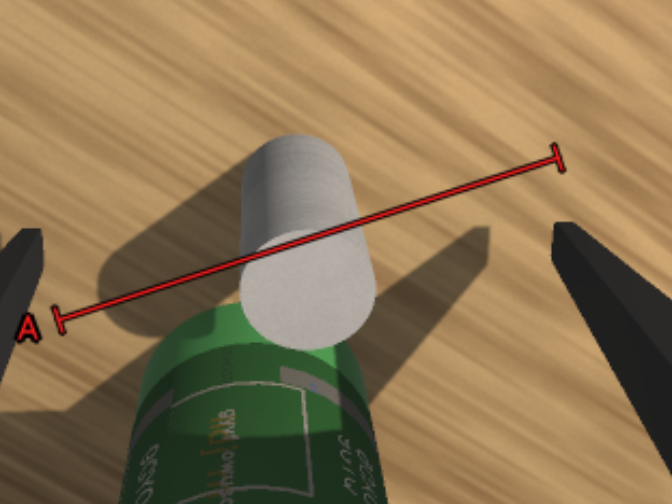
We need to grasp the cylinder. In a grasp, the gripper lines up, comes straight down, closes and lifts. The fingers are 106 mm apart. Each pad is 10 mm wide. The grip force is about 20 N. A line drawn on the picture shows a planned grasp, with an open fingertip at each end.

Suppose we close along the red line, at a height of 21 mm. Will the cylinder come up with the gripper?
Yes
